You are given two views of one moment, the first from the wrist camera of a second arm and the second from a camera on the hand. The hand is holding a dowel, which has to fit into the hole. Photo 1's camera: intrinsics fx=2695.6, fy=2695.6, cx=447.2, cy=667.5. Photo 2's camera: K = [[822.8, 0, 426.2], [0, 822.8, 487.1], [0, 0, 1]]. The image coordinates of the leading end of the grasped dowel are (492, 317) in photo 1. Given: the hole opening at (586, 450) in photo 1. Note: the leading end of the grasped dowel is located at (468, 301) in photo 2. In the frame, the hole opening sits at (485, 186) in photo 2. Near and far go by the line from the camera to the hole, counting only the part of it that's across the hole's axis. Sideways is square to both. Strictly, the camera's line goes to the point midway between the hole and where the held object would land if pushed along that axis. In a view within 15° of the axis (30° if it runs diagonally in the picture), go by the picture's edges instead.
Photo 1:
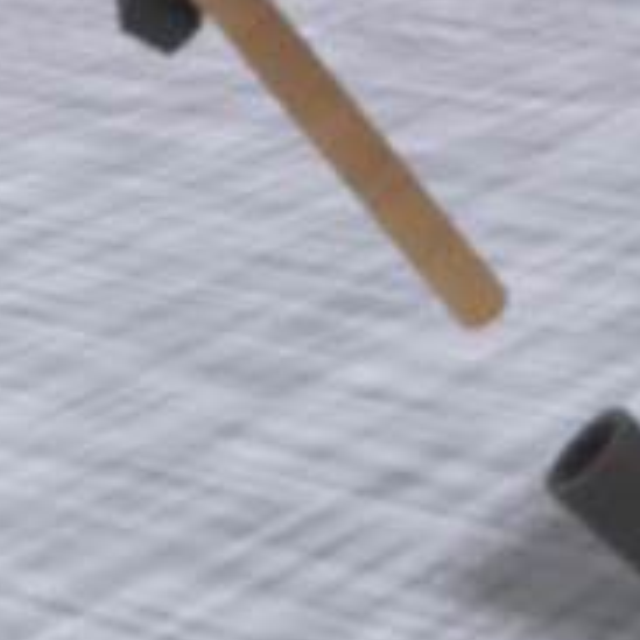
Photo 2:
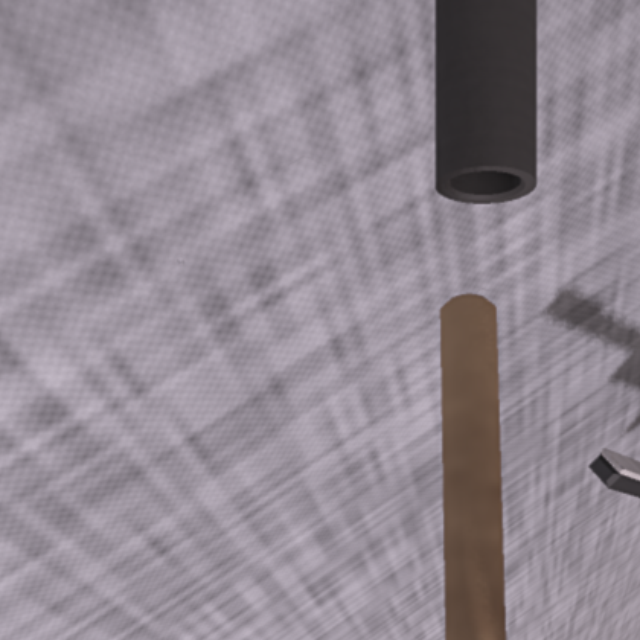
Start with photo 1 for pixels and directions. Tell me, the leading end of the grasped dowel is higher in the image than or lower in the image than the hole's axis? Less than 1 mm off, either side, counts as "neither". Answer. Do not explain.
higher

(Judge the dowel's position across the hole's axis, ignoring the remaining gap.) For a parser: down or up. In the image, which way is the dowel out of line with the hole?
up

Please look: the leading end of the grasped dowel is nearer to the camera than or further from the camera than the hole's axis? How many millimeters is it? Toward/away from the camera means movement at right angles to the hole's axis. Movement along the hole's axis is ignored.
6.4 mm further

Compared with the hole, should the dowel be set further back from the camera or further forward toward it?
Further forward

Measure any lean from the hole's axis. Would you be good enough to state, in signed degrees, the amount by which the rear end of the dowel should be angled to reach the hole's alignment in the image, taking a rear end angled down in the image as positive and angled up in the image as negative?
+8°

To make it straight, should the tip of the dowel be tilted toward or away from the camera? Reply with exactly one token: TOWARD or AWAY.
AWAY

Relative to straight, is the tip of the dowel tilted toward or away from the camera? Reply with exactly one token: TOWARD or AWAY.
TOWARD
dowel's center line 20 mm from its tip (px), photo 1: (366, 162)
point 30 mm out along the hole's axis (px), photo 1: (371, 252)
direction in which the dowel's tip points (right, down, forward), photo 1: [0.63, 0.74, 0.26]
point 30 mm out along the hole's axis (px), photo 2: (485, 450)
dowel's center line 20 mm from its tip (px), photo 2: (472, 489)
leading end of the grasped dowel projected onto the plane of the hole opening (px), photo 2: (467, 161)
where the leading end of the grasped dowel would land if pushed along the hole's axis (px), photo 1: (592, 411)

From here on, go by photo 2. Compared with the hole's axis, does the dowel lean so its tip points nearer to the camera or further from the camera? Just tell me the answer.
further
